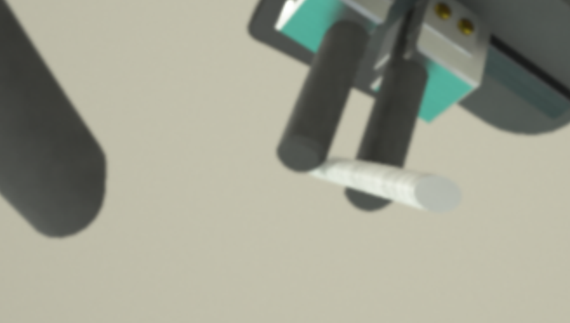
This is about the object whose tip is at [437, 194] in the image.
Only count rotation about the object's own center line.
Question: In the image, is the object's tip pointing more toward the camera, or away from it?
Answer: Toward

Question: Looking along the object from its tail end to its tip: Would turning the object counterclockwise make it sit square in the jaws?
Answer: Yes
